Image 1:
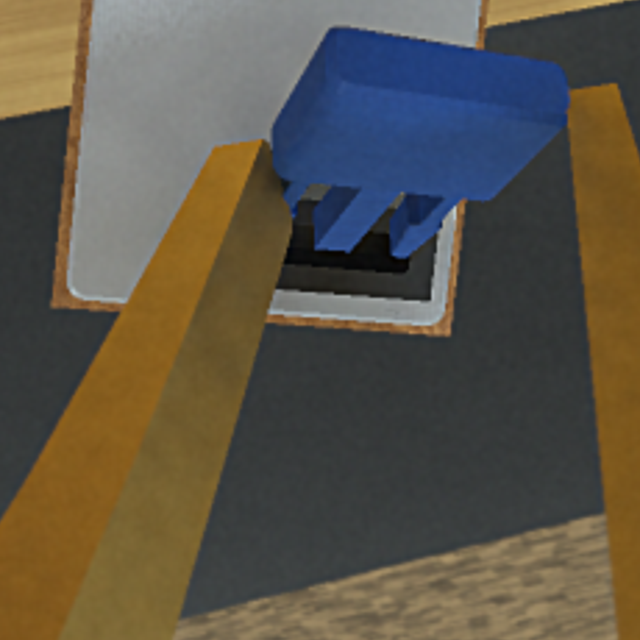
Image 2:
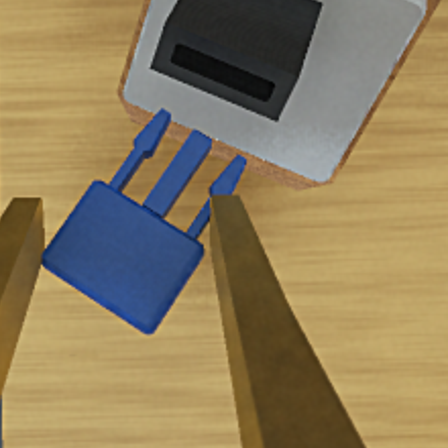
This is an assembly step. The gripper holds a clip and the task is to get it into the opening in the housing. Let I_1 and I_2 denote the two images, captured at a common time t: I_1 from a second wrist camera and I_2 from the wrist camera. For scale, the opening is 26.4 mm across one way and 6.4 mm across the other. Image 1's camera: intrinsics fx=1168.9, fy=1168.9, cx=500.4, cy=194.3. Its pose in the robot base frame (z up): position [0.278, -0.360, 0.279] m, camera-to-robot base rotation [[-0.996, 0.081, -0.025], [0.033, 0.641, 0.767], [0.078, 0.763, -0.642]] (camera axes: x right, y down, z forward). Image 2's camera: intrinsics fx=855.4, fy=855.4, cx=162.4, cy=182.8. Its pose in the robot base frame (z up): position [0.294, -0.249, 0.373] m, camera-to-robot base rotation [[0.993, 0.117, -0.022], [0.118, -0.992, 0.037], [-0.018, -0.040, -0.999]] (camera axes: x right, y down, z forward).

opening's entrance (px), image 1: (328, 247)
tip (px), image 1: (330, 232)
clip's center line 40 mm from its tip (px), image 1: (440, 94)
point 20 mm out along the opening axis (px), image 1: (340, 265)
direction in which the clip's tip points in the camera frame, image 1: [-0.43, 0.42, 0.80]
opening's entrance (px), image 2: (222, 72)
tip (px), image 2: (203, 137)
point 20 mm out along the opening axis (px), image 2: (201, 119)
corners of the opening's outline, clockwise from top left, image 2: (176, 41), (276, 83), (267, 103), (169, 62)
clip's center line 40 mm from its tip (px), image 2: (106, 280)
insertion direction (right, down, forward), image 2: [0.29, -0.63, 0.73]
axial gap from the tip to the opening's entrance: 20.1 mm
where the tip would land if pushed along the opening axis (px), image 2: (224, 90)
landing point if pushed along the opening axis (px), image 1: (319, 217)
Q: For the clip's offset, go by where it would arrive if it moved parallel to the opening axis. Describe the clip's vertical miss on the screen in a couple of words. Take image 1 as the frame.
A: Too far up
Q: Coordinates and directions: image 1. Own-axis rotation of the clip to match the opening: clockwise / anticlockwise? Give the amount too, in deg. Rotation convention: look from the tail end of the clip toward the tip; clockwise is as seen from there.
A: clockwise, 2°
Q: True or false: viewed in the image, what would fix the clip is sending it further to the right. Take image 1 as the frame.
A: True
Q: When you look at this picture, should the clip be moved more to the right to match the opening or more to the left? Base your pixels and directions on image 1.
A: right
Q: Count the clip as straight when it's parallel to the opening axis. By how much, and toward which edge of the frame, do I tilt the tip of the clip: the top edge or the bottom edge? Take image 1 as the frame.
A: 29° toward the top edge
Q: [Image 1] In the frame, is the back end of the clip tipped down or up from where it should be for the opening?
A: up
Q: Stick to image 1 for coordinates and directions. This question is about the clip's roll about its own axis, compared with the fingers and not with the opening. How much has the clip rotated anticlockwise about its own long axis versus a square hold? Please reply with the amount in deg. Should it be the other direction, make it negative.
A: 0
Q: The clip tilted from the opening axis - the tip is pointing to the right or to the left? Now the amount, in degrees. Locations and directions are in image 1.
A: left, 14°
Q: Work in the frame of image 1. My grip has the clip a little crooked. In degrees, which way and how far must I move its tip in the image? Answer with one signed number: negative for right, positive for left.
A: -14°
